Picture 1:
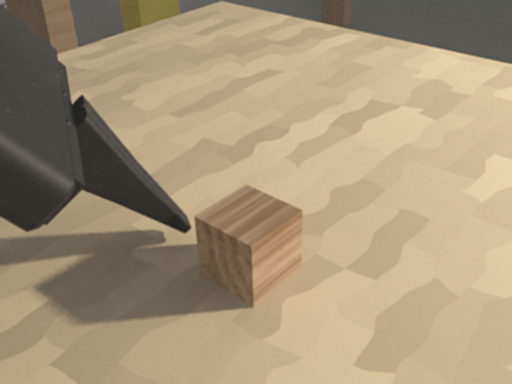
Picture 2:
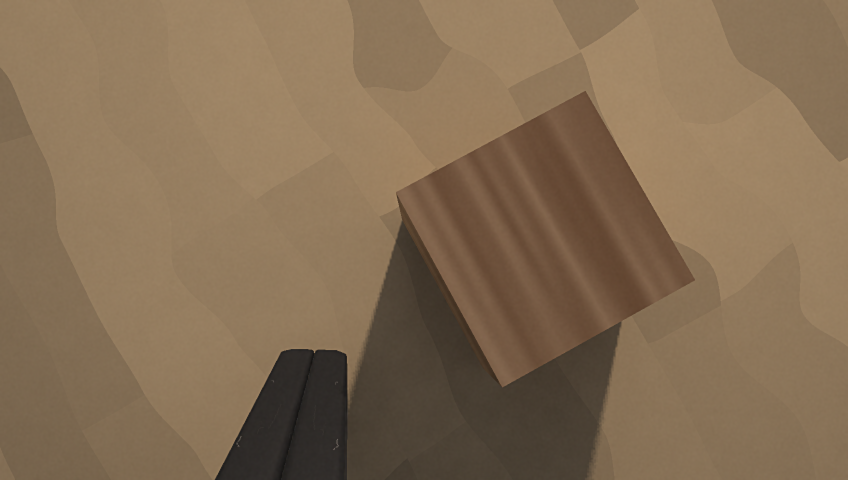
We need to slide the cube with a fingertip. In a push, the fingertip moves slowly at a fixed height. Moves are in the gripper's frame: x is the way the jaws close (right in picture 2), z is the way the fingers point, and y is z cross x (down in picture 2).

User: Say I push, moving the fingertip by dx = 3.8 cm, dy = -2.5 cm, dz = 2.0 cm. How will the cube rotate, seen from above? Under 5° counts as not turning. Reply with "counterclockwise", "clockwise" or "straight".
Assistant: clockwise

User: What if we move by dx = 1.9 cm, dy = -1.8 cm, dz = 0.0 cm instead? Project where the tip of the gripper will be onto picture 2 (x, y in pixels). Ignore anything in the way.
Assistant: (405, 289)
